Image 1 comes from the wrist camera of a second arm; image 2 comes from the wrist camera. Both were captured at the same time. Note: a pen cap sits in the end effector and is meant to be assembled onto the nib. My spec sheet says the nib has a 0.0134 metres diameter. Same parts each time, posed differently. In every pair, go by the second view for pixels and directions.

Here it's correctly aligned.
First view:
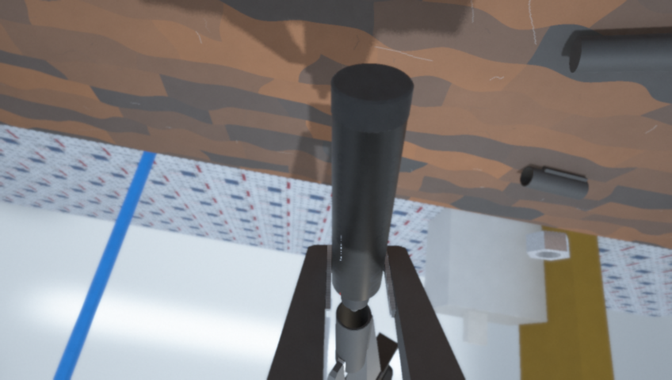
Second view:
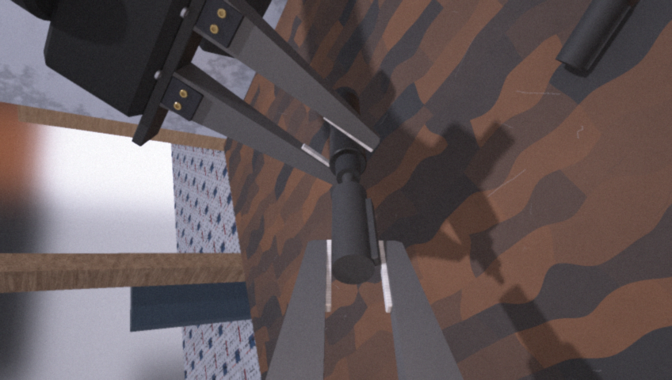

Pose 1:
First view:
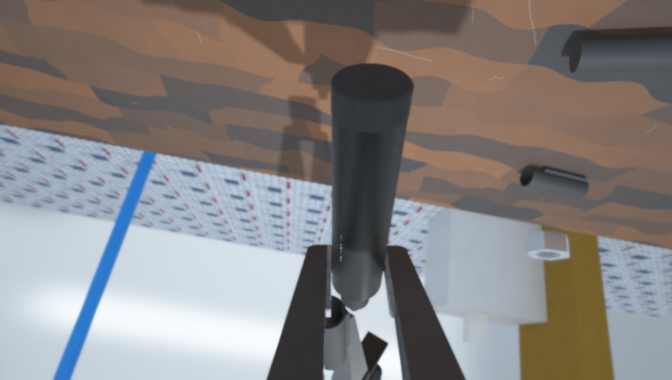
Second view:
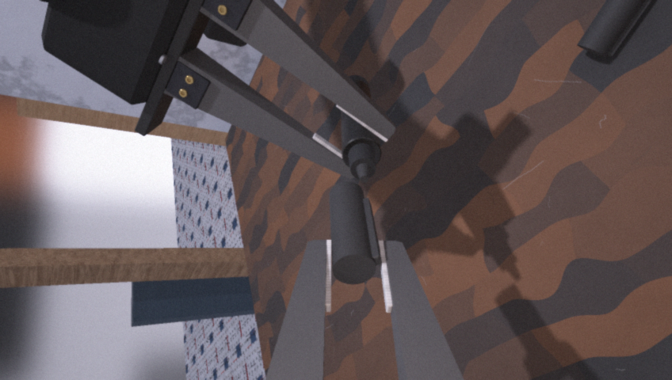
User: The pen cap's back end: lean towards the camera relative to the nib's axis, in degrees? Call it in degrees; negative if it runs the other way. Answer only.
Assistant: 1
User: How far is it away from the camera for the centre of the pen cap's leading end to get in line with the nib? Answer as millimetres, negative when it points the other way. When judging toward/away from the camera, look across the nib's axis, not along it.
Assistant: -8

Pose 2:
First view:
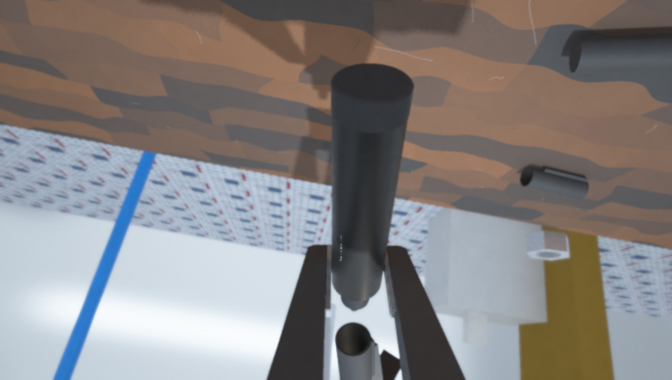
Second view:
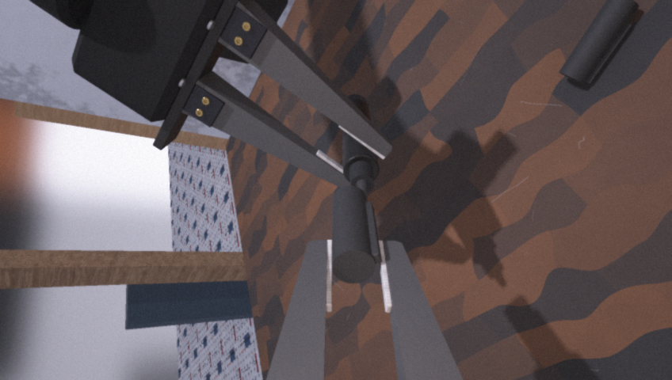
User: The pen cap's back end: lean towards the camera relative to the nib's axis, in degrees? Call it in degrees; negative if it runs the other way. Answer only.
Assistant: 5
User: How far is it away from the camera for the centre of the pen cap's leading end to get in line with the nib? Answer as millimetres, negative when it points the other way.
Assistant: 6
